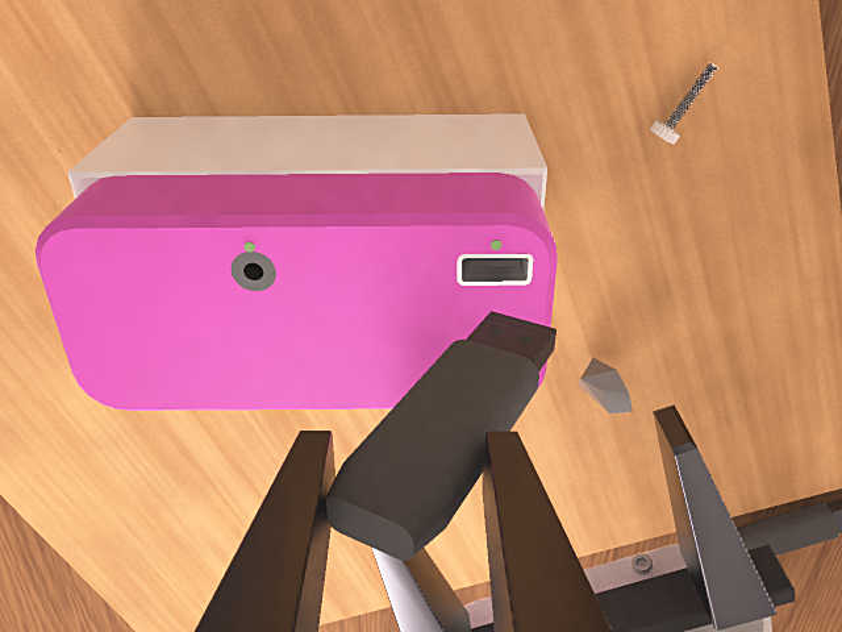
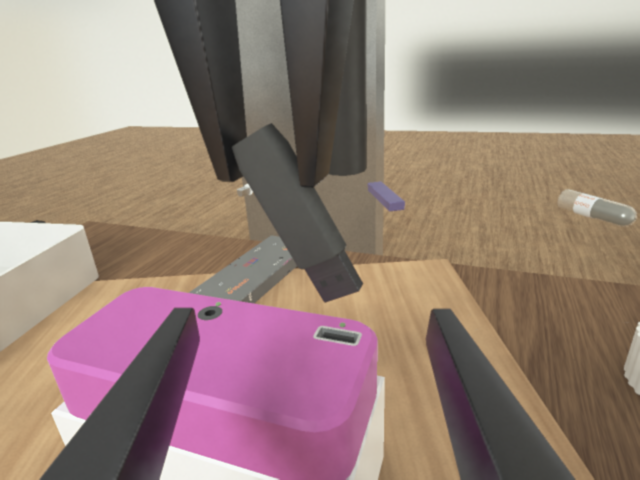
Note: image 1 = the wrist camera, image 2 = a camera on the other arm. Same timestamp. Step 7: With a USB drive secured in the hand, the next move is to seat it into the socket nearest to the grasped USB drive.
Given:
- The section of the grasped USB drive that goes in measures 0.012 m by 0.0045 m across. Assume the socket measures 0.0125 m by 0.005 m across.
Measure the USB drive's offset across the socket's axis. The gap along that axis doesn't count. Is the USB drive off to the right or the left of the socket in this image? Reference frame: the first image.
The right

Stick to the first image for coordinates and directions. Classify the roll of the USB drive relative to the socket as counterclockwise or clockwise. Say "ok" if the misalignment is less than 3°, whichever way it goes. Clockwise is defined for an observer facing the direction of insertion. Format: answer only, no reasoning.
ok

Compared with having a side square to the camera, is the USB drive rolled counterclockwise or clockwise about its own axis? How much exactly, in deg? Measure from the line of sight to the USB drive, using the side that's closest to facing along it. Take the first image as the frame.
26.9° counterclockwise

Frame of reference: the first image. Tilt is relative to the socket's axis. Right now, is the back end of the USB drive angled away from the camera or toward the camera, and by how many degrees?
Toward the camera, 7.5 degrees

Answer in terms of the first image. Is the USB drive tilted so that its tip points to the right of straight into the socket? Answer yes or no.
yes

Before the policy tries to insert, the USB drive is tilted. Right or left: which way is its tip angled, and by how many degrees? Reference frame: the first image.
Right, 27.5 degrees

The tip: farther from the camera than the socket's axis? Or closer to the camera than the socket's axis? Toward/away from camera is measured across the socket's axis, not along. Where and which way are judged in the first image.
farther
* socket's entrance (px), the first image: [494, 269]
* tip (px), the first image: [522, 330]
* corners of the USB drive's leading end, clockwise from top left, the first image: [490, 310], [557, 328], [554, 350], [489, 332]
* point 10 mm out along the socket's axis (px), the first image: [499, 296]
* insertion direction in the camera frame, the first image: [0.00, -0.53, 0.85]
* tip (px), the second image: [343, 293]
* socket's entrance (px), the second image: [337, 335]
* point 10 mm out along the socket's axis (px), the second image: [336, 308]
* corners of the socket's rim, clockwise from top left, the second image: [321, 327], [359, 334], [355, 344], [315, 337]
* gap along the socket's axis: 17 mm
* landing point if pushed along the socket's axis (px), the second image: [345, 342]
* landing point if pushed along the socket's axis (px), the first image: [511, 281]

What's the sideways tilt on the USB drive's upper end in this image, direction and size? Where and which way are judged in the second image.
Left, 26.6°

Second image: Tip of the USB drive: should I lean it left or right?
Left.

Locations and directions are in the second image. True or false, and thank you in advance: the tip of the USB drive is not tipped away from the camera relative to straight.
True
